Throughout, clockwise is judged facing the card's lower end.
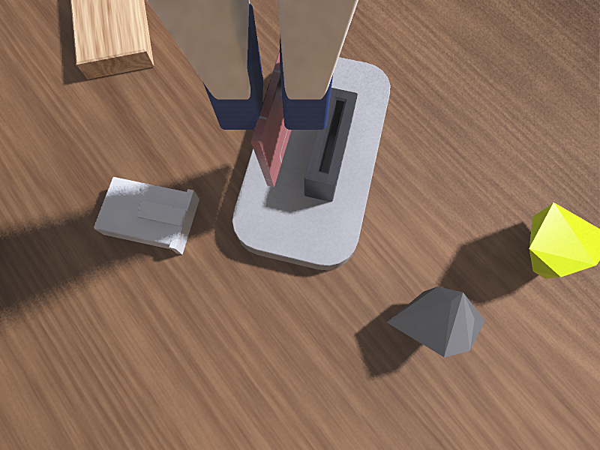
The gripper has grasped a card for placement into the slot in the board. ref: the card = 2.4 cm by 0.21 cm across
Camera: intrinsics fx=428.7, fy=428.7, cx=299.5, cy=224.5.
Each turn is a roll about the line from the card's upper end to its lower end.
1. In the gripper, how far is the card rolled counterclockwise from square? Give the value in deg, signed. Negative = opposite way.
15
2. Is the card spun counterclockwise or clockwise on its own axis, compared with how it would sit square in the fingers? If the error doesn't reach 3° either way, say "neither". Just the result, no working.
Counterclockwise
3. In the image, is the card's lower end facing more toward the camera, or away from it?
Away
